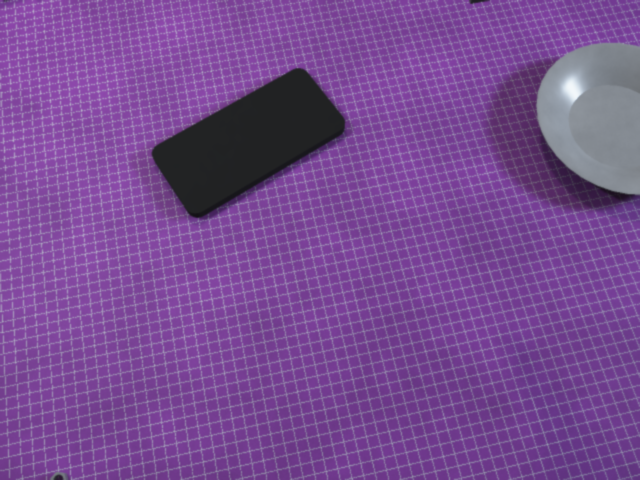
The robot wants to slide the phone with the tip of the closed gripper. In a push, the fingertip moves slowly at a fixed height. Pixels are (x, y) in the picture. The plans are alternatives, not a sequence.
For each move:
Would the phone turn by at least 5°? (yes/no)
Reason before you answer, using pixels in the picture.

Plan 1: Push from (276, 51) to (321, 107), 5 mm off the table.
Center of mass: (249, 140)
Looking along the push, its line passes 66 mm left of the center of mass.
Pushing on the left turns it clockwise.
Answer: yes

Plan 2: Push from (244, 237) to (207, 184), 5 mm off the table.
Center of mass: (249, 140)
Looking along the push, its line passes 49 mm left of the center of mass.
Pushing on the left turns it clockwise.
Answer: yes

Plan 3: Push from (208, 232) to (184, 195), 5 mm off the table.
Center of mass: (249, 140)
Looking along the push, its line passes 70 mm left of the center of mass.
Pushing on the left turns it clockwise.
Answer: yes
